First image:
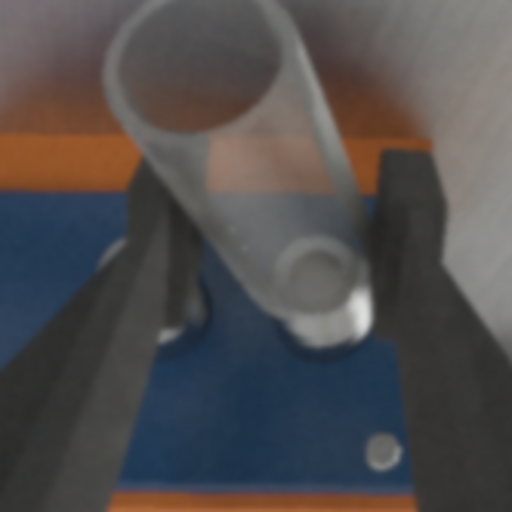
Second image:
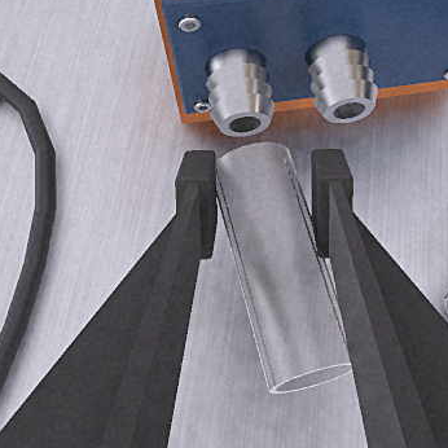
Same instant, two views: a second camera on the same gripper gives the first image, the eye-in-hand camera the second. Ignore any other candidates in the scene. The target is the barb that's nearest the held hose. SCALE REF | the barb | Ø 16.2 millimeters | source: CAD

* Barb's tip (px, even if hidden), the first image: [316, 274]
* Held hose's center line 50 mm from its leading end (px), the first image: [202, 63]
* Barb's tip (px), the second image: [244, 124]
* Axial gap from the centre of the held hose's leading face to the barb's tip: 11.2 mm
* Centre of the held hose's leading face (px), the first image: [310, 254]
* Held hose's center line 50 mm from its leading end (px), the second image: [313, 374]
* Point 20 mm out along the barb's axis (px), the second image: [256, 199]
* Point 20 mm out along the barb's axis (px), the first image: [304, 216]

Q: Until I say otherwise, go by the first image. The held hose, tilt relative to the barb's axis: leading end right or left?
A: Right
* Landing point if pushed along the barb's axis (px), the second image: [243, 121]
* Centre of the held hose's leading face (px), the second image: [250, 162]
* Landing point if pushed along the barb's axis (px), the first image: [316, 285]

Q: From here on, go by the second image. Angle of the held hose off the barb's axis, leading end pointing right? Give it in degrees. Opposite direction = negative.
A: -7
